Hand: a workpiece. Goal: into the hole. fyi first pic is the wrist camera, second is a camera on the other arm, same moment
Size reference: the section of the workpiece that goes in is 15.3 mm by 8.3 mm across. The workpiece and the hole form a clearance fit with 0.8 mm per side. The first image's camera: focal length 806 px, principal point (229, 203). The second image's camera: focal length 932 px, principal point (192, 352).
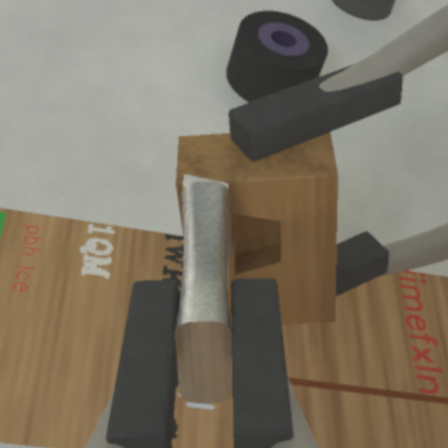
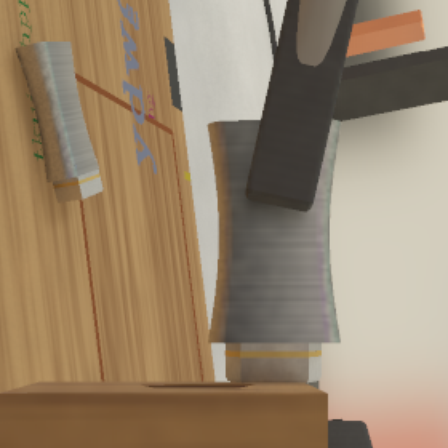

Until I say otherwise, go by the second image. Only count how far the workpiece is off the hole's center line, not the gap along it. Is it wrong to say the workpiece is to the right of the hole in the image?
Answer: No

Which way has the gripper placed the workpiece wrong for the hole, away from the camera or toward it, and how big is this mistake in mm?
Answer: Away from the camera, 9.7 mm.

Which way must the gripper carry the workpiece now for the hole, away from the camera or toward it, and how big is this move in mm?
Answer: Toward the camera, 9.7 mm.

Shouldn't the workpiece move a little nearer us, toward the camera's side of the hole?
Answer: Yes
